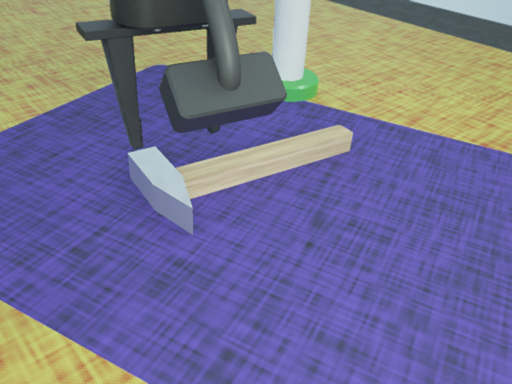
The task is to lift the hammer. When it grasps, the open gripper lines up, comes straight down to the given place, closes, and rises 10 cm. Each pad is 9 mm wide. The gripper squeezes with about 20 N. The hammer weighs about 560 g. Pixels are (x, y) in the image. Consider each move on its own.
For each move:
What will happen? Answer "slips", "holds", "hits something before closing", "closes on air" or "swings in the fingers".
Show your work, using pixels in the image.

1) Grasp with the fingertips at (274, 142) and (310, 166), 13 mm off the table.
Way in: clear.
The fingers overlap it by 8 mm from their tips.
Width at the pads: 25 mm
Once gripped, the pads press on it about 5° from head-on.
Weight: about 560 g
Center of mass: (174, 180), 127 mm horizontally from the middle of where it's gripped
That's more twist than the pads can resist.
Answer: swings in the fingers

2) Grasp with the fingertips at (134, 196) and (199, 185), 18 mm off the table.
Way in: clear.
The fingers overlap it by 10 mm from their tips.
Width at the pads: 27 mm
Once gripped, the pads press on it about 10° from head-on.
Weight: about 560 g
Center of mass: (174, 180), 24 mm horizontally from the middle of where it's gripped
The pads can hold that.
Answer: holds
